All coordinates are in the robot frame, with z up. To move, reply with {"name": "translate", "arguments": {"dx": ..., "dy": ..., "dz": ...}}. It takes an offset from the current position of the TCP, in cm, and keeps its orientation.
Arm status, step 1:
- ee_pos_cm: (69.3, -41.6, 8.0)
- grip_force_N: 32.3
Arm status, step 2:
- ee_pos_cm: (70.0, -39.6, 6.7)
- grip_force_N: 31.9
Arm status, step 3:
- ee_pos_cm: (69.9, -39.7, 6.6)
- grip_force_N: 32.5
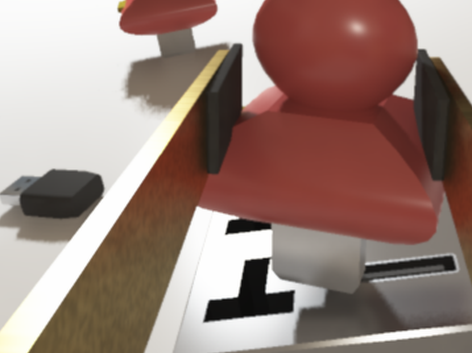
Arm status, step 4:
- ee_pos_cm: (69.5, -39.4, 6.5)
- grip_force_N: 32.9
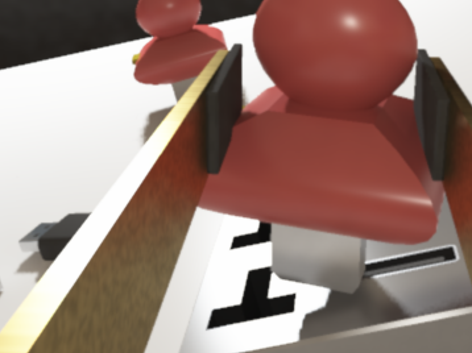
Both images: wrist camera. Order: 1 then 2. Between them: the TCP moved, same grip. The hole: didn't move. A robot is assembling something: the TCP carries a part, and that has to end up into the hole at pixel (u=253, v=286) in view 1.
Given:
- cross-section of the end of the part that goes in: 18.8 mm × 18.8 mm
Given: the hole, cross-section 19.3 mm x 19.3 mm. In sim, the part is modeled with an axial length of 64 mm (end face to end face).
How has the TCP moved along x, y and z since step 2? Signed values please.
(-0.5, 0.2, -0.2)

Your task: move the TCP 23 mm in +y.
{"name": "translate", "arguments": {"dx": 0.0, "dy": 2.3, "dz": 0.0}}
